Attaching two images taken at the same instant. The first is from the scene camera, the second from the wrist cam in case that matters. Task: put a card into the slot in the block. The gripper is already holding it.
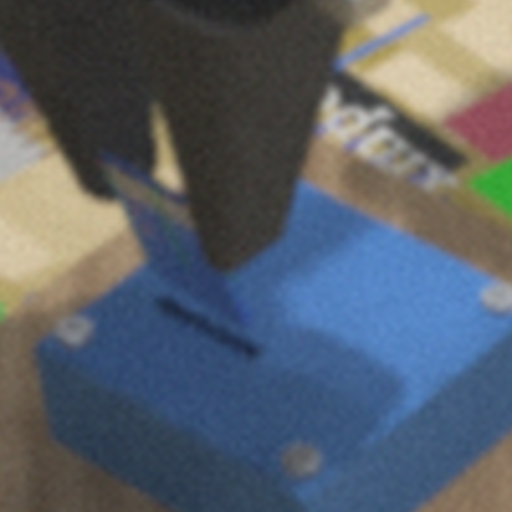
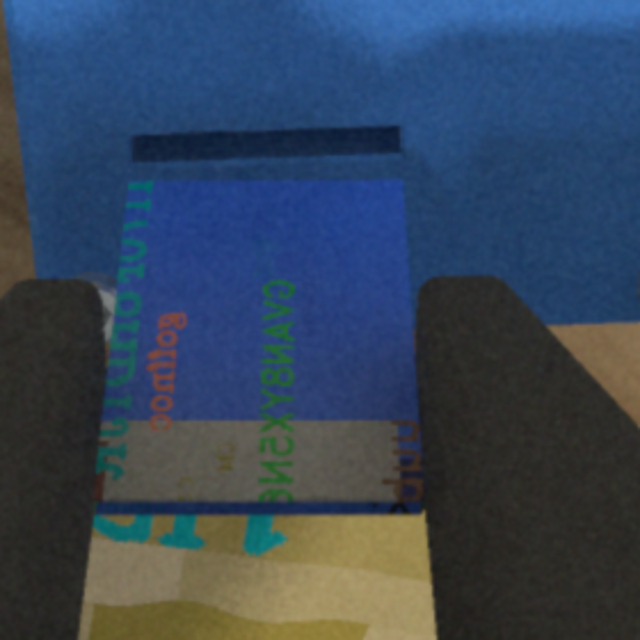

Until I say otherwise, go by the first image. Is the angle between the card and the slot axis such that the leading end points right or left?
Right
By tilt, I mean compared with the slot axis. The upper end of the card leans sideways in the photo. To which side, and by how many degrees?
Left, 11°
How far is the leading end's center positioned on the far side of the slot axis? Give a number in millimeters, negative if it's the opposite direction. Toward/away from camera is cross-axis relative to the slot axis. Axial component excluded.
0.0
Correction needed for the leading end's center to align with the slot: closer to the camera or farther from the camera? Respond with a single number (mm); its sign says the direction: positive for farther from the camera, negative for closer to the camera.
0.0
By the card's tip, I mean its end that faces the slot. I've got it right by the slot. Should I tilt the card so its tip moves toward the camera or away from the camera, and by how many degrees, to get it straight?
Tip toward the camera, 8°
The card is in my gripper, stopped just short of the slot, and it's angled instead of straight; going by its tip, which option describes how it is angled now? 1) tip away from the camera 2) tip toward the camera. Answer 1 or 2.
1
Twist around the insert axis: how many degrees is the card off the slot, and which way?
2°, clockwise
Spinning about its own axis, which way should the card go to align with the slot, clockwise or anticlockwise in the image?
It should go anticlockwise.
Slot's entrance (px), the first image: (207,326)
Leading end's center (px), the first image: (203,297)
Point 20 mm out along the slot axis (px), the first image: (194,240)
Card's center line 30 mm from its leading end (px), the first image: (153,189)
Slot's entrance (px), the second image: (266,147)
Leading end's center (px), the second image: (266,187)
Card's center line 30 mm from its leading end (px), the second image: (259,484)
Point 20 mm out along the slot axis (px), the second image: (263,275)
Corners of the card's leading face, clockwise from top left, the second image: (129,179), (402,178), (401,195), (130,195)
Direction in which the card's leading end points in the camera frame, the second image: [0.00, -0.60, 0.80]
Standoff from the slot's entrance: 6.8 mm
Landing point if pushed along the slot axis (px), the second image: (266,147)
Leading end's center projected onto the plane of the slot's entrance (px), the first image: (207,326)
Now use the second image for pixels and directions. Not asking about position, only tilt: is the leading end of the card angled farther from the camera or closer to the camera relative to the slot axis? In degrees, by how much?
Closer, 14°
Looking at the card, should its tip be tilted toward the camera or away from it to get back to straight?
away
